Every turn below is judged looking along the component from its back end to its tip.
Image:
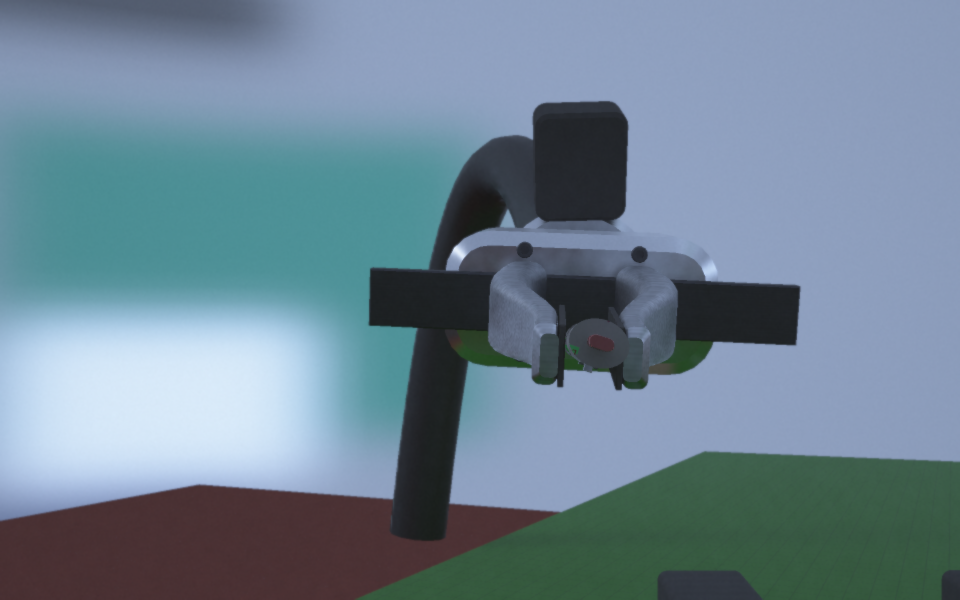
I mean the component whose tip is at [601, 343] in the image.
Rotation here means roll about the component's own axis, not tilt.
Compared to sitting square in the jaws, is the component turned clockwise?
no
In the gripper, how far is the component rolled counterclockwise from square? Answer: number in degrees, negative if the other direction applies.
16
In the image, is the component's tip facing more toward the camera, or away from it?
toward
